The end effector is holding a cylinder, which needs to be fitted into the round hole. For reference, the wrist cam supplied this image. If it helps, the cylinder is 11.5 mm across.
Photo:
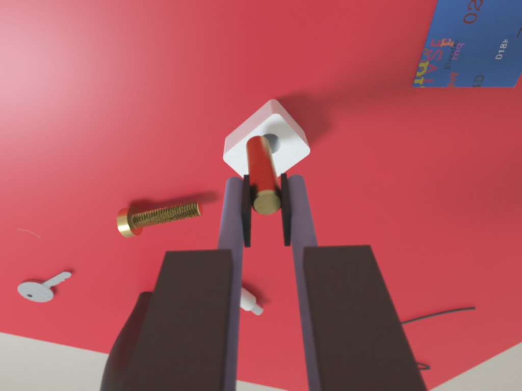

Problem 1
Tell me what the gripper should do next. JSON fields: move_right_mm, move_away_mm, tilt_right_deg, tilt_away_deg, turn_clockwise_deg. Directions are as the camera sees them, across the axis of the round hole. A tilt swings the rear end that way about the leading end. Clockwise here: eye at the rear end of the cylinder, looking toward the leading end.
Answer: {"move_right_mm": 5.7, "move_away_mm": 4.5, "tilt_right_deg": -3, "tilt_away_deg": 0, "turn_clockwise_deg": 0}
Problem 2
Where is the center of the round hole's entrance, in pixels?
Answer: [269, 144]
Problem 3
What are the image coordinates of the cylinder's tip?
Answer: [257, 145]
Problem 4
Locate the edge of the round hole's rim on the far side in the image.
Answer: [270, 154]
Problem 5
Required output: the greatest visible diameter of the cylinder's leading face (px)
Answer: 20 px
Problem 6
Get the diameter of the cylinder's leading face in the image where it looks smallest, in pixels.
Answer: 18 px
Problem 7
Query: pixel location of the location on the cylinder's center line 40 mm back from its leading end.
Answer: [266, 196]
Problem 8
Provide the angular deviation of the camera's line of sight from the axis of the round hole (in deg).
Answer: 28 degrees
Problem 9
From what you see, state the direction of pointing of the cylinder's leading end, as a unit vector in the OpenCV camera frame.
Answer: [-0.09, -0.60, 0.80]
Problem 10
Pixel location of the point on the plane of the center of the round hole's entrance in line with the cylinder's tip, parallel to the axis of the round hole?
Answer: [257, 137]
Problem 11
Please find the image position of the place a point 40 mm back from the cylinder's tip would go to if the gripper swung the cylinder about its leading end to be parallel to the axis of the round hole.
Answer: [260, 196]
